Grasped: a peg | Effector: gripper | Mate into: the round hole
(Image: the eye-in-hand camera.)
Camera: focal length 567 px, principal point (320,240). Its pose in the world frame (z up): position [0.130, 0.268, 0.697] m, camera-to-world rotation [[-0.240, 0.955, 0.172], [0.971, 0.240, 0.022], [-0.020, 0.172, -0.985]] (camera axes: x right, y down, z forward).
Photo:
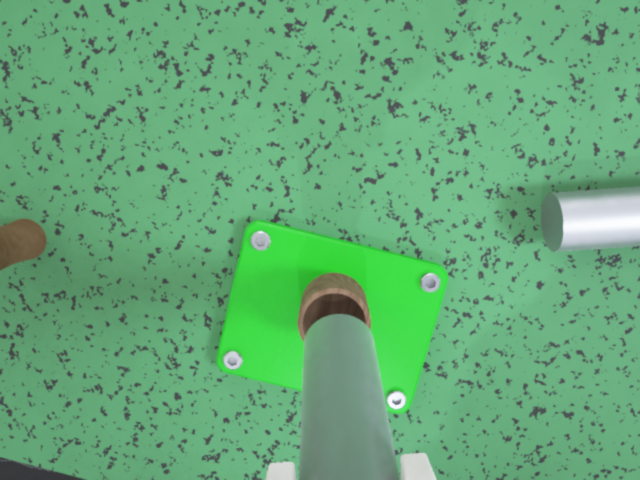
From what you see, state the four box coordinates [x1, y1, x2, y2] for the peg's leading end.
[303, 314, 373, 375]
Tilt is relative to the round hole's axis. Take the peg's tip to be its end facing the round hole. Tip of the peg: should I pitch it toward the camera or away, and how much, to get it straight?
Away, 11°
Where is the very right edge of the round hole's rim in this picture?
(366,323)
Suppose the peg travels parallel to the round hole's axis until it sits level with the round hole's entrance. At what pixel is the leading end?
(338,322)
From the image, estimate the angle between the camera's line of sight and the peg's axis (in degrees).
31°
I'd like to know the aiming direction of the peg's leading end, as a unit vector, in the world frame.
[-0.17, -0.07, -0.98]
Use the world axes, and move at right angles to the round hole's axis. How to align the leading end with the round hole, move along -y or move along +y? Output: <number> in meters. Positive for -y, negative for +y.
0.0009
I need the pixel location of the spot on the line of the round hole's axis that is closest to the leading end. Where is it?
(334,346)
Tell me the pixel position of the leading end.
(338,345)
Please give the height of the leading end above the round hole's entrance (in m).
0.0178 m
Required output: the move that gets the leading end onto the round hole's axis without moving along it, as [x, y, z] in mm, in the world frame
[0.6, -0.9, 0.0]
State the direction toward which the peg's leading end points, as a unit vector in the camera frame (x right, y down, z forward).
[-0.01, -0.35, 0.94]
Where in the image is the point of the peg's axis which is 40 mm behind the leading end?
(347,460)
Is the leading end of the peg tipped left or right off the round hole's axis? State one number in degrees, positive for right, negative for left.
-1
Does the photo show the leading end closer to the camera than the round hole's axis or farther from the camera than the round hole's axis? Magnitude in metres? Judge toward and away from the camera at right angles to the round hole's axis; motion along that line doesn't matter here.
Closer, 0.0003 m
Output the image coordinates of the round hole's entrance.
(334,323)
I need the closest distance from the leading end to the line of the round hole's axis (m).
0.0011 m
